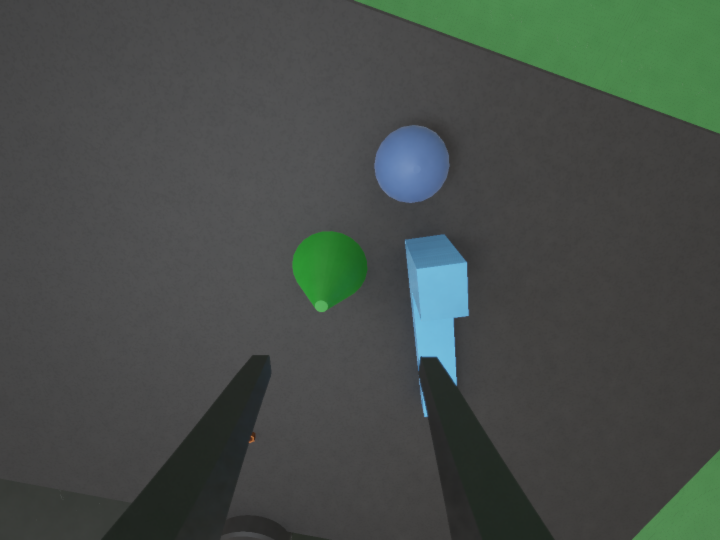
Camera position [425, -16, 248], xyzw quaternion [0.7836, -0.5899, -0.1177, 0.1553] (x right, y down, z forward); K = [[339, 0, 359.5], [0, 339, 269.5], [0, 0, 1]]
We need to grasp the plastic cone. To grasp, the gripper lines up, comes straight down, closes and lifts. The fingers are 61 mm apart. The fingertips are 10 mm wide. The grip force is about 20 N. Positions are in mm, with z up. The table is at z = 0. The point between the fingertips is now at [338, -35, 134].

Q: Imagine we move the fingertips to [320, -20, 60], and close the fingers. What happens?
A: It's held firmly, and lifts cleanly.
